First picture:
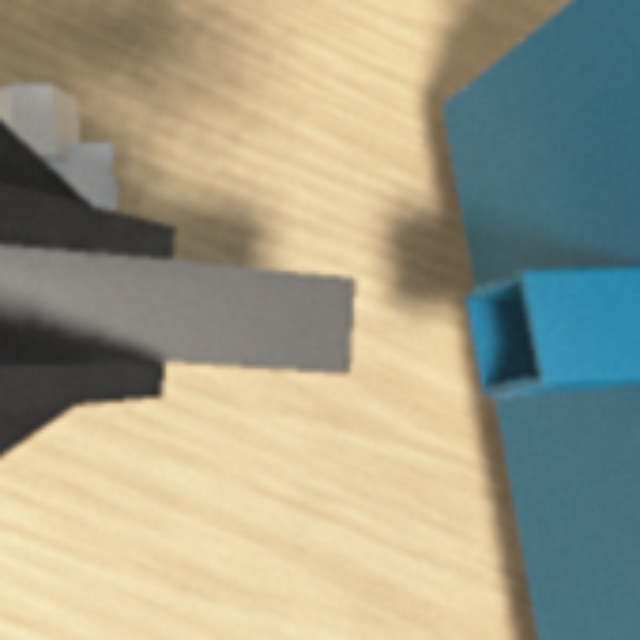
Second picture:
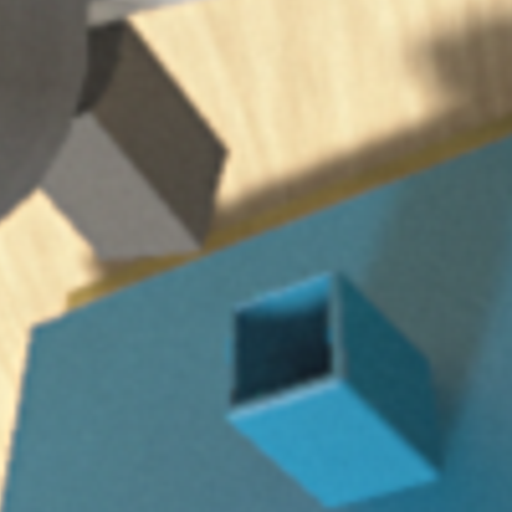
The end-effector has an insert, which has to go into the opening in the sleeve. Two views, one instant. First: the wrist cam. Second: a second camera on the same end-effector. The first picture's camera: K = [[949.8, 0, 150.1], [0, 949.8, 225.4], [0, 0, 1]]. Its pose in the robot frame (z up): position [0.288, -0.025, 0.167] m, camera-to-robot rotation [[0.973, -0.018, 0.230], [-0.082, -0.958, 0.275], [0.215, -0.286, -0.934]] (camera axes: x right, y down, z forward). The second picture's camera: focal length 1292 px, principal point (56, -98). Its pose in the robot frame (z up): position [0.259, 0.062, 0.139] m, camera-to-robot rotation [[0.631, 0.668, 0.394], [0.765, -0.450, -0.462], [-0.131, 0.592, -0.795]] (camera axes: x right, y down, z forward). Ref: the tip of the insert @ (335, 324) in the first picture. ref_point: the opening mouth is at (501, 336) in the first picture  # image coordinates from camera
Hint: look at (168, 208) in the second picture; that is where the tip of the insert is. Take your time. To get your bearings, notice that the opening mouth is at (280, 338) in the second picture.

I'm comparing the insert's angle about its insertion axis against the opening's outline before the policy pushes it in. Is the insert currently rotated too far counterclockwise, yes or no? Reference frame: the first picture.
No.
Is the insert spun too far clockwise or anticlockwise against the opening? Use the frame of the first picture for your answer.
clockwise
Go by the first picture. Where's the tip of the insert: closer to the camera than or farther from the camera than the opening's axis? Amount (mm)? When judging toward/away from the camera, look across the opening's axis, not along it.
0.0 mm
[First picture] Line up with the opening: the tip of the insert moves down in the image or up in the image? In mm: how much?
down, 2.6 mm
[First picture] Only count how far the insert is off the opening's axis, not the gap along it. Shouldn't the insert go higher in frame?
No
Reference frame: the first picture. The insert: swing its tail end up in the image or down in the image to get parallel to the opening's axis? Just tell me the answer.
down
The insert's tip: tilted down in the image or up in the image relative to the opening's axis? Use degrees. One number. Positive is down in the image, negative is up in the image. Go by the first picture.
7
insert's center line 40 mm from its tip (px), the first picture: (35, 301)
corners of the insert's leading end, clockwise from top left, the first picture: (321, 282), (355, 281), (350, 370), (316, 364)
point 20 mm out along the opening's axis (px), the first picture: (368, 342)
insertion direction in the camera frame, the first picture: [0.97, -0.02, 0.23]
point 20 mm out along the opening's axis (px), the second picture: (175, 238)
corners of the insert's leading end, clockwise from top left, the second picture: (137, 170), (227, 157), (202, 250), (108, 258)
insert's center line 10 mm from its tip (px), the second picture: (118, 147)
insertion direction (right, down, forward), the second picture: [0.63, 0.67, 0.39]
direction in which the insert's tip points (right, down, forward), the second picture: [0.54, 0.71, 0.45]
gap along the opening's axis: 24.6 mm
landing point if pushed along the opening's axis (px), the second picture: (300, 335)
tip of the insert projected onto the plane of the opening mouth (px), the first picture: (499, 317)
